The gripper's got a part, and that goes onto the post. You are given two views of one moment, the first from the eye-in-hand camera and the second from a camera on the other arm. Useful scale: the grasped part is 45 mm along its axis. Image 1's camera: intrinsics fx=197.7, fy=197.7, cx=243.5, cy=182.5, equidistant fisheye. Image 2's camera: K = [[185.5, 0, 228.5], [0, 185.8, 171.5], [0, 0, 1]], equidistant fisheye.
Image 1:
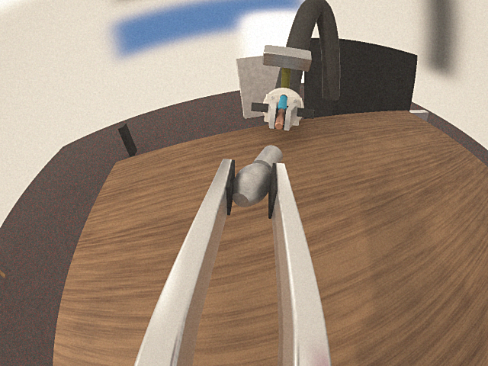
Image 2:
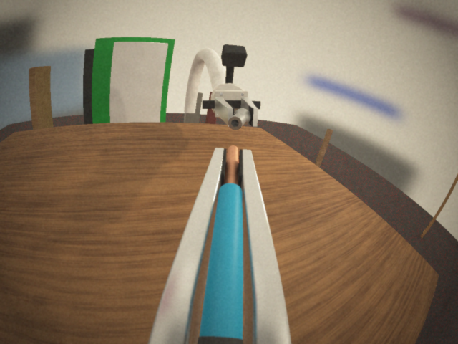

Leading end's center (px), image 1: (272, 154)
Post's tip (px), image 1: (278, 126)
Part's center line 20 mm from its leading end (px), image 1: (260, 171)
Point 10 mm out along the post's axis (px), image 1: (278, 130)
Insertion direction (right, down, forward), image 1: [0.22, -0.61, 0.76]
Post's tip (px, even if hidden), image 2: (233, 150)
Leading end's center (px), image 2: (235, 123)
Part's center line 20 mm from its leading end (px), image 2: (239, 118)
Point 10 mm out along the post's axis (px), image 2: (233, 144)
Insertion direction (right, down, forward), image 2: [-0.04, 0.51, -0.86]
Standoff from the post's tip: 56 mm
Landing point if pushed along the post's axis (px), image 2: (233, 146)
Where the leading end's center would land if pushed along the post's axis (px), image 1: (278, 123)
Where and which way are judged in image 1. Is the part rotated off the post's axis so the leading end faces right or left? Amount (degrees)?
13.3 degrees right
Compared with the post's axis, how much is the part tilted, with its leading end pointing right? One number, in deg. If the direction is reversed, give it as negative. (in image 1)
+13.3
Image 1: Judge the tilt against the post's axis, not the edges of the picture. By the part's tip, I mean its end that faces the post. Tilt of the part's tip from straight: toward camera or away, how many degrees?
Toward, 2.4°
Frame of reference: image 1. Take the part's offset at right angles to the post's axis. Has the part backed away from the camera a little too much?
No
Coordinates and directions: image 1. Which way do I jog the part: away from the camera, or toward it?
away
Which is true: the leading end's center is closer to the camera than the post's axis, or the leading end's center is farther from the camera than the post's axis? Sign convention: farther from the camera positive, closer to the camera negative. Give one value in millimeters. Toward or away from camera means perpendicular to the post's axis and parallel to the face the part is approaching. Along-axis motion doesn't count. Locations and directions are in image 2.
-3
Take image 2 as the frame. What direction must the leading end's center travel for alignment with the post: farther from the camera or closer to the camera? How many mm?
3 mm farther
